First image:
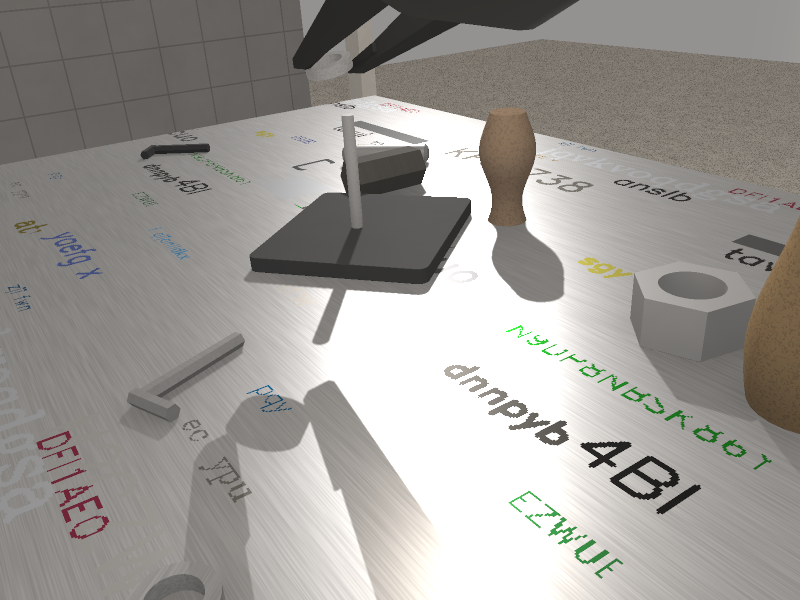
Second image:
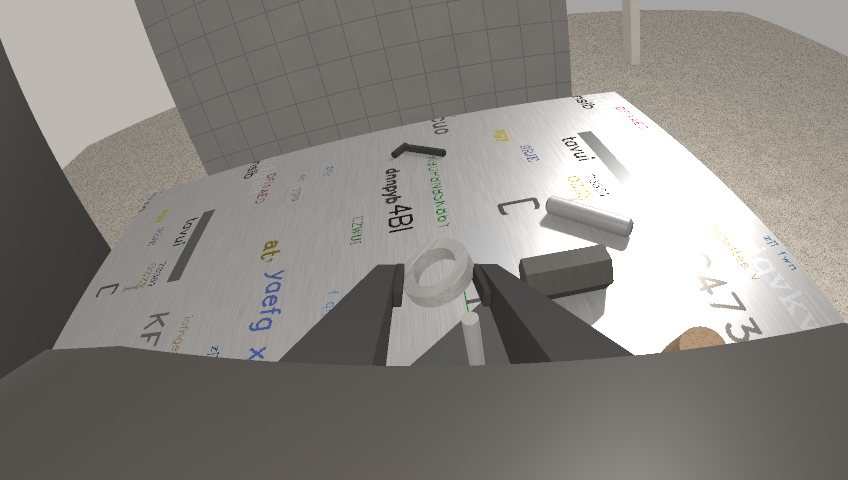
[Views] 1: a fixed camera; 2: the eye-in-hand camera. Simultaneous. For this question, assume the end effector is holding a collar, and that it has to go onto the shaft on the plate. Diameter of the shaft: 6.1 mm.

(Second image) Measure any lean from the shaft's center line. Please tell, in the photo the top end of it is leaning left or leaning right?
left
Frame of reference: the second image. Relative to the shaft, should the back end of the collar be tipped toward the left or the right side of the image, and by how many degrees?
Toward the right side, 14 degrees
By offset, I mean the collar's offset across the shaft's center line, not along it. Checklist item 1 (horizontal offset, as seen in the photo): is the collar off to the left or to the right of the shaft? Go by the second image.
Left
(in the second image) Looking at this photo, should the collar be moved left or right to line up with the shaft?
It should be moved right.
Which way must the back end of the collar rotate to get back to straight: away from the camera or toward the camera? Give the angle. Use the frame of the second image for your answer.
Away from the camera, 3°
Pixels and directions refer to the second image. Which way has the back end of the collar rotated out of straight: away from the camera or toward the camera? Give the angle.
Toward the camera, 3°
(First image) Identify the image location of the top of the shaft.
(347, 114)
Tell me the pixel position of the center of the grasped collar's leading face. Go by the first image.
(330, 71)
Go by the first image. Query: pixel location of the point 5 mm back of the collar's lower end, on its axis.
(327, 61)
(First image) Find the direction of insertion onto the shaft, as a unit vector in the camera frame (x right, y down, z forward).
[0.06, 0.89, 0.44]
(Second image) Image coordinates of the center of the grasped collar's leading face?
(440, 277)
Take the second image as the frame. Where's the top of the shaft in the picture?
(469, 318)
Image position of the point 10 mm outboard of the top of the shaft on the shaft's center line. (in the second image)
(466, 298)
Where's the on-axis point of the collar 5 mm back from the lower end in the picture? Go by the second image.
(433, 267)
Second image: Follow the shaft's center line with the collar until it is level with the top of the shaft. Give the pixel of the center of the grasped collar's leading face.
(449, 321)
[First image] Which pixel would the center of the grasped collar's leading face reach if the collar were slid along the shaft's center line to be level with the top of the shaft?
(334, 117)
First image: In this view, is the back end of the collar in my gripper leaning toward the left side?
Yes
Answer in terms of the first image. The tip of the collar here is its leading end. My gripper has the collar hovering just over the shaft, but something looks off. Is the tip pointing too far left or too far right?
Too far right.
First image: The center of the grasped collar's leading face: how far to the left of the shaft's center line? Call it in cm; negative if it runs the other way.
0.62
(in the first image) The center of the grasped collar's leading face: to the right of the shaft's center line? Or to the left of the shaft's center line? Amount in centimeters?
left, 0.62 cm
